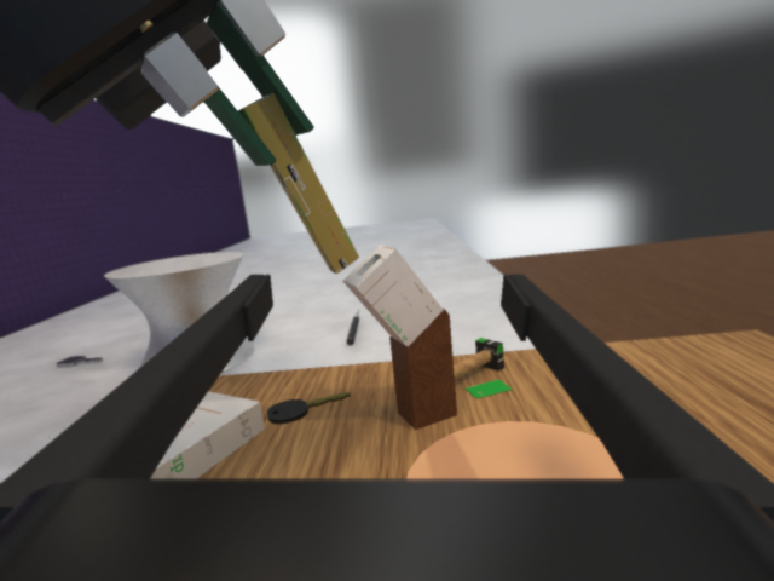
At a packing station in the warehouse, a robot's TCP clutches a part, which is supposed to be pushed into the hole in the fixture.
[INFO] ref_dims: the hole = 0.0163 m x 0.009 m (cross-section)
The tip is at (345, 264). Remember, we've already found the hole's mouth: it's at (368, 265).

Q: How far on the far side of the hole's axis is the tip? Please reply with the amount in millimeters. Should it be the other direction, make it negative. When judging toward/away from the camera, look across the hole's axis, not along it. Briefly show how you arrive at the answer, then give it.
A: Tip at (345, 264), hole at (368, 265)
Gap along the axis ≈ 9.8 mm
Pushed straight in, it lands at (356, 278)
Its miss has a component of 2.7 px closer to the camera
Scale that way ≈ 0.66 px/mm
Offset = 2.7 / 0.66 = 4.1 mm
=> -4.1
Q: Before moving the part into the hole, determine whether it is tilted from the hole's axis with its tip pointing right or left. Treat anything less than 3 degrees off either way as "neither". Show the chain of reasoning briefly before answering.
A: Tip at (345, 264)
50 mm back along its center line: (296, 176)
If it were straight, that would be at (278, 186)
The difference has a component of 20.5 px right
At about 2.18 px/mm, that's 20.5 / 2.18 = 9.4 mm
Its tail end leans asin(9.4 / 50) = 11° that way, so its tip points left
=> left
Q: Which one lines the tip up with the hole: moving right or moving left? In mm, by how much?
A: 9.0 mm right
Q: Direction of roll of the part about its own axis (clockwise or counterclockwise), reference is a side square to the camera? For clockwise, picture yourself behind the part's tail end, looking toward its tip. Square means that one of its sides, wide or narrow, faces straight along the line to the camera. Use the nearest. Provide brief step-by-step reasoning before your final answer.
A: Across its tip, its midline runs from (333, 272) to (356, 255)
Square to the camera, that would run from (331, 271) to (358, 257)
So it's rolled about 17° counterclockwise
=> counterclockwise
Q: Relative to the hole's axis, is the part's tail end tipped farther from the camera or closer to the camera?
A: closer
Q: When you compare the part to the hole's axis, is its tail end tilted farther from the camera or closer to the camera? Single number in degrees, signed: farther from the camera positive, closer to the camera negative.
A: -8
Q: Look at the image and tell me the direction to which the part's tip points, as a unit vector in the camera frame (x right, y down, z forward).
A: [0.39, 0.77, 0.51]
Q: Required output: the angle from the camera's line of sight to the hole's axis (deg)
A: 70
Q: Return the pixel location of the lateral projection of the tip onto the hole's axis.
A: (356, 251)
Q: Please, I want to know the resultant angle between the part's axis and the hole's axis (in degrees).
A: 13
